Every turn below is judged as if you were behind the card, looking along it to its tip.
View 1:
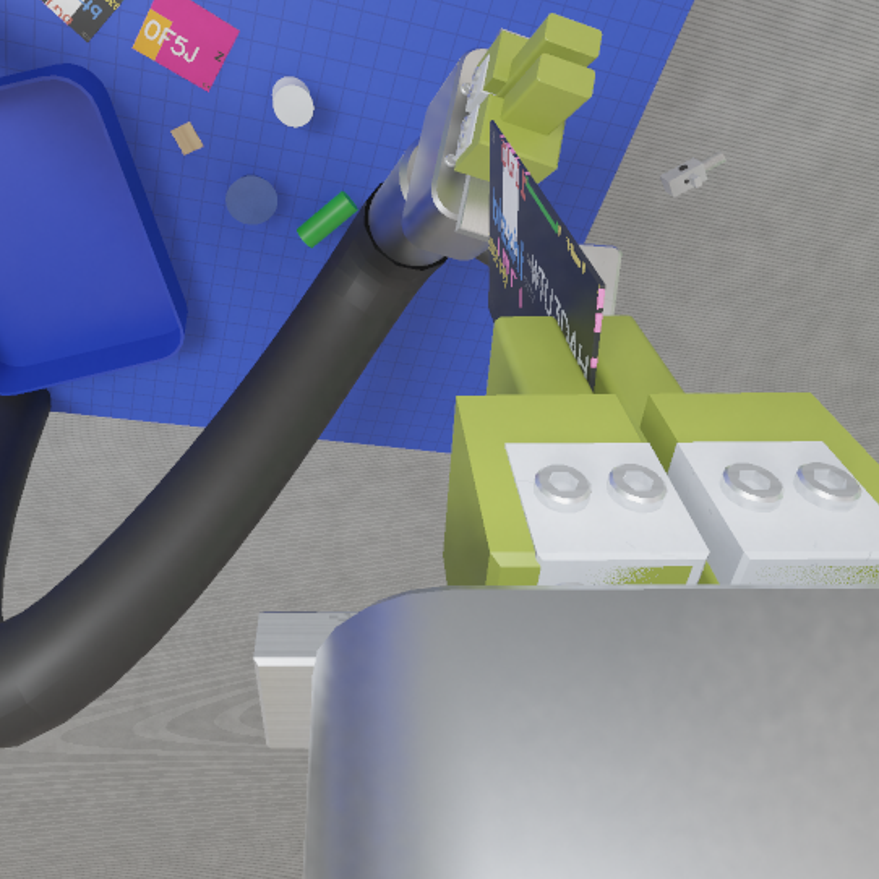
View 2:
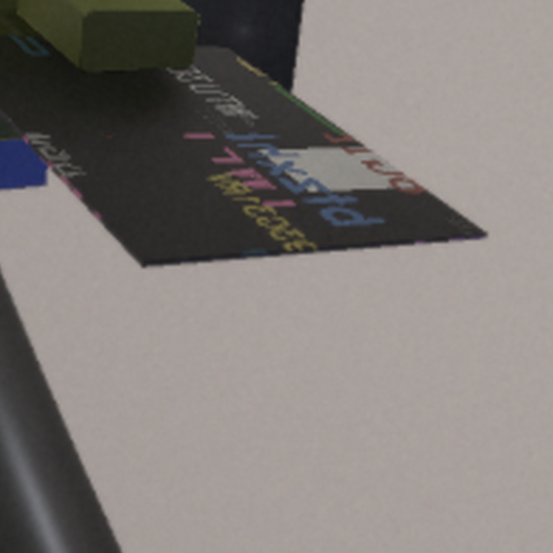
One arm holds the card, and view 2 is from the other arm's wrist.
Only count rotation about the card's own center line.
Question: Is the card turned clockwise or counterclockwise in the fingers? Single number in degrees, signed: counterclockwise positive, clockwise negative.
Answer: 5
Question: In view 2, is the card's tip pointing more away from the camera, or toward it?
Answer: Toward
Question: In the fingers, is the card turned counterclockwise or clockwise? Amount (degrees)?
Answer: 5 degrees counterclockwise
